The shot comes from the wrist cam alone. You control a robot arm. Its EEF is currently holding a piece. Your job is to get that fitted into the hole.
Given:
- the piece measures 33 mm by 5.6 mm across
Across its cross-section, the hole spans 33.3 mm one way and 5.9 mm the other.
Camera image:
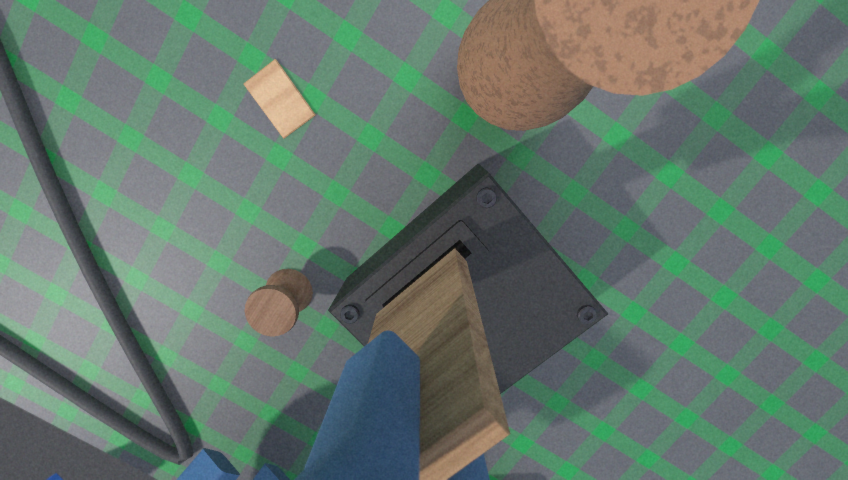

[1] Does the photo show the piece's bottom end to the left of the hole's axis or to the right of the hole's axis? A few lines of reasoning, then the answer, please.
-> Tip at [420, 287], hole at [425, 279]
Gap along the axis ≈ 2.6 mm
Pushed straight in, it lands at [420, 285]
Its miss has a component of 4.6 px to the left
Scale that way ≈ 3.13 px/mm
Offset = 4.6 / 3.13 = 1.5 mm
=> Left
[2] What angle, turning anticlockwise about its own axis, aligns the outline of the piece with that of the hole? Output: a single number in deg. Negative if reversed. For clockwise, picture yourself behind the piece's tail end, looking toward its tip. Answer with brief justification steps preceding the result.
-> Across its tip, its midline runs from [414, 281] to [426, 294]
Matched to the hole, that would run from [414, 281] to [426, 294]
So it's rolled about 0°
=> 0
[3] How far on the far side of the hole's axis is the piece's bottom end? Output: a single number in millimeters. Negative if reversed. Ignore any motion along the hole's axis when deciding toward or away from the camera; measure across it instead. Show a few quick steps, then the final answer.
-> Tip at [420, 287], hole at [425, 279]
Gap along the axis ≈ 2.6 mm
Pushed straight in, it lands at [420, 285]
Its miss has a component of 5.8 px further from the camera
Scale that way ≈ 2.95 px/mm
Offset = 5.8 / 2.95 = 2.0 mm
=> 2.0
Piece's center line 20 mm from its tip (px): [418, 314]
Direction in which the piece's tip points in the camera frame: [0.02, -0.25, 0.97]
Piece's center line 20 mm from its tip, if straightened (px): [418, 313]
